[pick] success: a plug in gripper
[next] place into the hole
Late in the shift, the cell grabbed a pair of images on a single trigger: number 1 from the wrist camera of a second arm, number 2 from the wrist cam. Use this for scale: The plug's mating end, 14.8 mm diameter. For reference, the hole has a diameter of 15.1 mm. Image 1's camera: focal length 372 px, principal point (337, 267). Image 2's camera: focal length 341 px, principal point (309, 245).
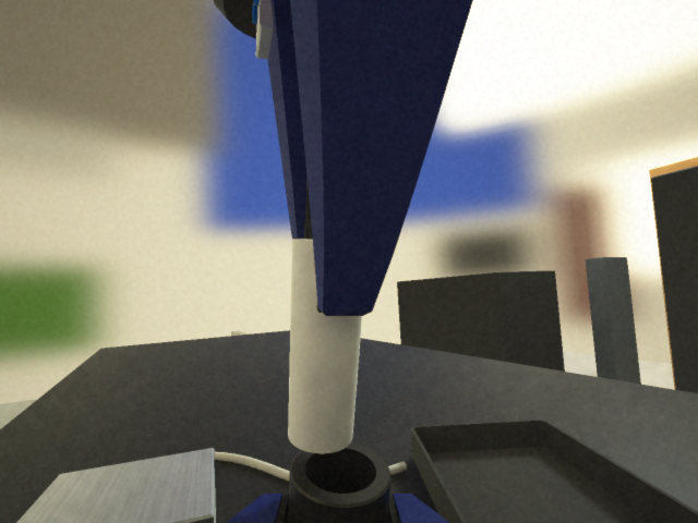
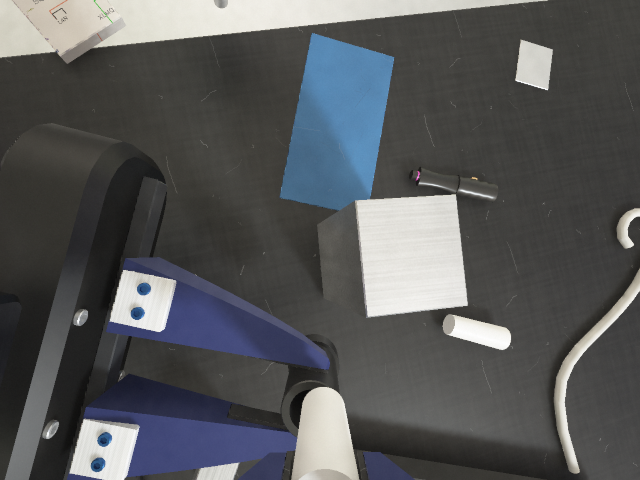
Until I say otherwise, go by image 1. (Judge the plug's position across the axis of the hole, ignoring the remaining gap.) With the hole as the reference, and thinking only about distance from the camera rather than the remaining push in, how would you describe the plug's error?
Further from the camera than the target
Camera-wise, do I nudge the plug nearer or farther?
nearer
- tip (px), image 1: (320, 434)
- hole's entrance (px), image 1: (340, 468)
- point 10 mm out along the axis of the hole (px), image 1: (343, 423)
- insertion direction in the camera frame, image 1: [-0.05, 0.99, 0.10]
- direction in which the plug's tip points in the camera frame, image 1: [-0.05, 0.99, 0.10]
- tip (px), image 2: (323, 408)
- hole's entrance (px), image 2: (311, 411)
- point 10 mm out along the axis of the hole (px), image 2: (310, 426)
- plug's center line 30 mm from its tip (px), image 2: (324, 468)
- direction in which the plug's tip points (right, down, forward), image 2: [0.03, 0.00, 1.00]
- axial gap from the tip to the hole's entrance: 5.5 mm
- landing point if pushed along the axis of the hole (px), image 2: (323, 400)
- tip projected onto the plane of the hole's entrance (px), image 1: (319, 457)
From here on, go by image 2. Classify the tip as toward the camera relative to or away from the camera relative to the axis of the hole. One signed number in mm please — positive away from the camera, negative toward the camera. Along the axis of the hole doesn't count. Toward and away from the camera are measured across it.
-3.8
